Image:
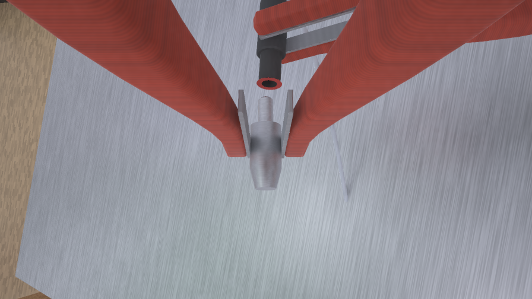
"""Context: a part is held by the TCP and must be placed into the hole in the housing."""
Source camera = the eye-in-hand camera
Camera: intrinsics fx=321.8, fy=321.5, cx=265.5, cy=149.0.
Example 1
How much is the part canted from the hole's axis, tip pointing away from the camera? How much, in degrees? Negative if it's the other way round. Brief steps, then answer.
If it were straight, the part would be seen about 65° from end-on
It's seen about 65° from end-on
Its rear end leans 65 - 65 = 0°
Answer: 0

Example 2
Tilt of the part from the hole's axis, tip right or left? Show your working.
Tip at (265, 98)
30 mm back along its center line: (265, 178)
If it were straight, that would be at (260, 178)
The difference has a component of 5.0 px right
At about 2.92 px/mm, that's 5.0 / 2.92 = 1.7 mm
Its rear end leans asin(1.7 / 30) = 3° that way, so its tip points left
Answer: Left

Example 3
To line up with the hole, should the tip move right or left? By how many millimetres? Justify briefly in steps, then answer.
Tip at (265, 98), hole at (269, 83)
Gap along the axis ≈ 5.8 mm
Pushed straight in, it lands at (266, 84)
Its miss has a component of 2.7 px left
Scale that way ≈ 2.68 px/mm
Offset = 2.7 / 2.68 = 1.0 mm
Answer: Right, 1.0 mm

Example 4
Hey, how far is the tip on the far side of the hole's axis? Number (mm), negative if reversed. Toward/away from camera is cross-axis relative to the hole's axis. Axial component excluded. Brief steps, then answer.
Tip at (265, 98), hole at (269, 83)
Gap along the axis ≈ 5.8 mm
Pushed straight in, it lands at (266, 84)
Its miss has a component of 0.6 px away from the camera
Scale that way ≈ 1.26 px/mm
Offset = 0.6 / 1.26 = 0.5 mm
Answer: 0.5
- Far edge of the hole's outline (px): (269, 87)
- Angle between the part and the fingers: 90°
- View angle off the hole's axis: 62°
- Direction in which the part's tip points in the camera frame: [0.00, -0.96, 0.28]
